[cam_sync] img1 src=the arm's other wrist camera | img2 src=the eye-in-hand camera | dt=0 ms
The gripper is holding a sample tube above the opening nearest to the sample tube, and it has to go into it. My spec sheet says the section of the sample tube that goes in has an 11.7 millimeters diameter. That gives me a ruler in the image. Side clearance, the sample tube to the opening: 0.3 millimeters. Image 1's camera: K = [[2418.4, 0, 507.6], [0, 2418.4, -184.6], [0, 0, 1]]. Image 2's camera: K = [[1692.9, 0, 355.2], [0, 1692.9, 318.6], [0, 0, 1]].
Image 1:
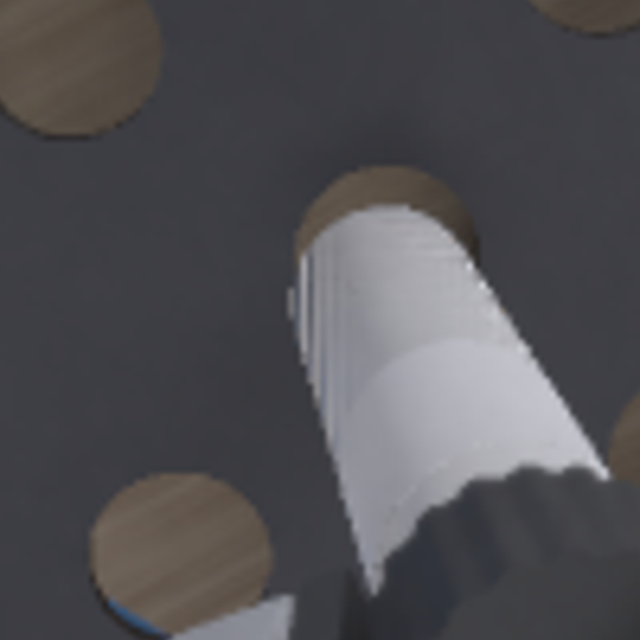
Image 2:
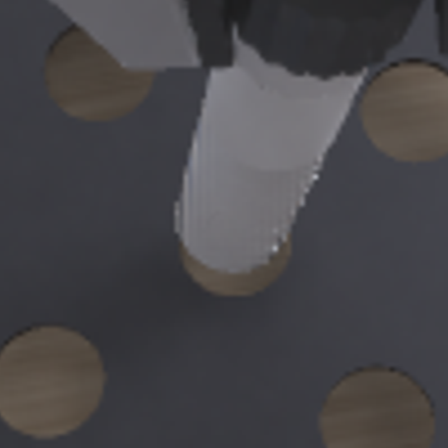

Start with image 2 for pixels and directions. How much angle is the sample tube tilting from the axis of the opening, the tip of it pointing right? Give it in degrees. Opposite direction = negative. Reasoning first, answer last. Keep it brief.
Tip at [230, 221]
50 mm back along its center line: [303, 25]
If it were straight, that would be at [209, 32]
The difference has a component of 94.5 px right
At about 13.03 px/mm, that's 94.5 / 13.03 = 7.3 mm
Its tail end leans asin(7.3 / 50) = 8° that way, so its tip points left
So: -8
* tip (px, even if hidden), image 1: [382, 295]
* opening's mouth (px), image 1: [388, 256]
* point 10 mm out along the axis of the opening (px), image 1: [385, 303]
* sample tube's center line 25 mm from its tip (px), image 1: [435, 410]
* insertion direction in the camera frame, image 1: [-0.03, -0.11, 0.99]
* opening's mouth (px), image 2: [235, 241]
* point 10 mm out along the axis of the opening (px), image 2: [232, 215]
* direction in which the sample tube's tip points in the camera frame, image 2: [-0.18, 0.25, 0.95]
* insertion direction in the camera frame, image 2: [-0.04, 0.23, 0.97]
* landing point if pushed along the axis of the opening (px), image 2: [233, 242]
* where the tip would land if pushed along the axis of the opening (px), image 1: [385, 258]
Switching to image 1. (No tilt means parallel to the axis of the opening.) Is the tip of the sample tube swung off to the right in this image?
No.
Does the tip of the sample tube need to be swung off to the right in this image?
Yes.
